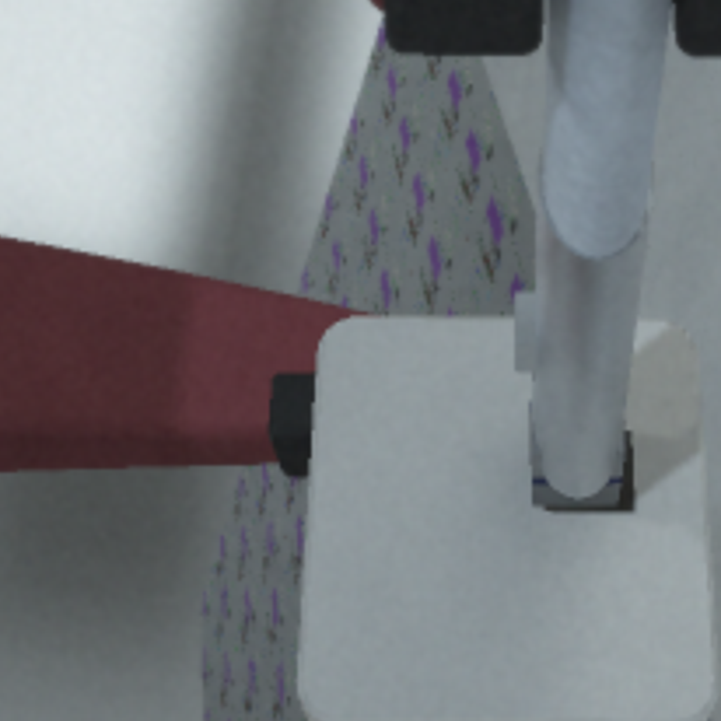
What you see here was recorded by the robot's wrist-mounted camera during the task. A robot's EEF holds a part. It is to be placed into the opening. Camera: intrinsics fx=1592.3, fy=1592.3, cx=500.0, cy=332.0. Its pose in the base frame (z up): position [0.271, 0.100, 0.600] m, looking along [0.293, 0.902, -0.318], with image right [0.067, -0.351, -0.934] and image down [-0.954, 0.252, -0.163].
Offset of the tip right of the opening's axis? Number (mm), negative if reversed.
-1
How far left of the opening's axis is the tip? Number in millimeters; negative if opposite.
1
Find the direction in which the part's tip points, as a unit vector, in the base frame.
[-0.22, 0.90, -0.36]
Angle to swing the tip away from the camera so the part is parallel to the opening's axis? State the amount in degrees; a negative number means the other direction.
1.5
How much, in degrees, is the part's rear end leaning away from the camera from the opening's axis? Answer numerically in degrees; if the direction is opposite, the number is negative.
1.5
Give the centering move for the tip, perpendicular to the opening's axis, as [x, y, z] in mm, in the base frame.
[0.1, -0.4, -1.2]
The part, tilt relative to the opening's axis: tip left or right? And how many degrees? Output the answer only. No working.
Right, 1.6°
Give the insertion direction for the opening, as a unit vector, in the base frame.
[-0.19, 0.92, -0.34]
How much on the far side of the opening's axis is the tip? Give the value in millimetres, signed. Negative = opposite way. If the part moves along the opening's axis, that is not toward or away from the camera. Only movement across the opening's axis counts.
0
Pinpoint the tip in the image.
(573, 468)
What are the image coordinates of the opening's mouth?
(588, 470)
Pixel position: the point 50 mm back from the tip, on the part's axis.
(603, 68)
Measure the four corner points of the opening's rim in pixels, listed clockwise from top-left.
(543, 428), (631, 429), (635, 512), (544, 511)
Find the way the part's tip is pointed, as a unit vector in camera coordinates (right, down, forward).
[0.01, 0.50, 0.87]
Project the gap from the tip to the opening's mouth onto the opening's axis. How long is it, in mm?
0 mm
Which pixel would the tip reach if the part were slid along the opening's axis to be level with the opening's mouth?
(573, 470)
